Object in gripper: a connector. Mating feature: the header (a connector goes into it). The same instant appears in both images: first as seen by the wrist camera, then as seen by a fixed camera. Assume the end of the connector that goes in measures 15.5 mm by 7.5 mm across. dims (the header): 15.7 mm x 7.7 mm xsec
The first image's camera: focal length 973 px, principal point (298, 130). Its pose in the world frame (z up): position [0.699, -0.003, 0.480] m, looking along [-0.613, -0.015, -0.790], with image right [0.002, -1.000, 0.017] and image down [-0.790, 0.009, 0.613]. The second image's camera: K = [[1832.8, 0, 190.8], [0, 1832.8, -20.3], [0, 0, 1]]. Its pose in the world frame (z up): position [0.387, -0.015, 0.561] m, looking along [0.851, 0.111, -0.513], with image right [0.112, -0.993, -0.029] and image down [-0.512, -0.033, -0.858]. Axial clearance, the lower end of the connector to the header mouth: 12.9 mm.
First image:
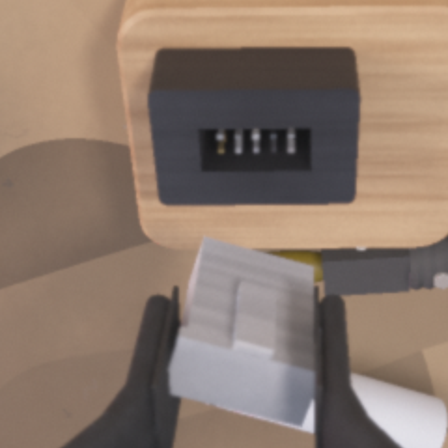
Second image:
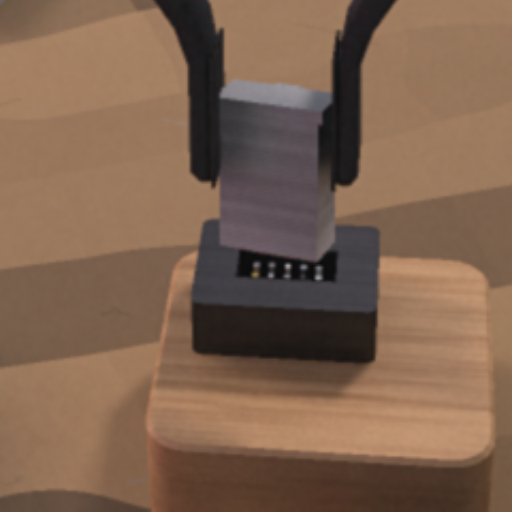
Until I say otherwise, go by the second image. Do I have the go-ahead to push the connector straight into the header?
Not yet. Swing the connector's rear end 15° toward the camera, pivoting on its tip. Roll it 18° counterclockwise, as seen from its rear end. Shift the connector 1 mm right and 11 mm away from the camera. Then push it straight in.

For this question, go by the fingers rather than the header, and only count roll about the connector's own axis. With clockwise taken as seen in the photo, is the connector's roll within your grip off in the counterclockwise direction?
No

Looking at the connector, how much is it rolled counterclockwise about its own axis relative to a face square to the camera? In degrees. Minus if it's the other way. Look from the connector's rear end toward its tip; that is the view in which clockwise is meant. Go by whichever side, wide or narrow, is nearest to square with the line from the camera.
-22

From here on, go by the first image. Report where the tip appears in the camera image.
(251, 273)

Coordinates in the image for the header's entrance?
(255, 150)

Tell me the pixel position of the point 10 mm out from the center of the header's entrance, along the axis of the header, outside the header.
(254, 197)

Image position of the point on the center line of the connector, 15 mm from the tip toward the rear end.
(245, 337)

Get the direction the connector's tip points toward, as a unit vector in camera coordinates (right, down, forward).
[0.00, -0.40, 0.92]

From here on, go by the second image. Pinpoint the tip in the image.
(277, 244)

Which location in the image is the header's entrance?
(287, 263)

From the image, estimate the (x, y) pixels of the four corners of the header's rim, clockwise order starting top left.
(240, 245), (338, 250), (335, 282), (235, 277)

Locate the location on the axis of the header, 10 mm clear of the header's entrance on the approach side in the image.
(287, 213)

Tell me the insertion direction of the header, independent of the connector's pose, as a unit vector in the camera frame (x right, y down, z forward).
[0.03, 0.86, 0.51]

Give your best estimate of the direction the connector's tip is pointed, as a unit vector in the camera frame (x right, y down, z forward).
[0.02, 0.96, 0.28]

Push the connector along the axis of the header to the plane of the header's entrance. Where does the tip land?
(277, 310)

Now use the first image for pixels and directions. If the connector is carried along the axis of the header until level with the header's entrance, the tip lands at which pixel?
(253, 209)

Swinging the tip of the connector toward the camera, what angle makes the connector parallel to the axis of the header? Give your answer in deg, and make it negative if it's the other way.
14

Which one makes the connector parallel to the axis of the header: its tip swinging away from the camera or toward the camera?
toward
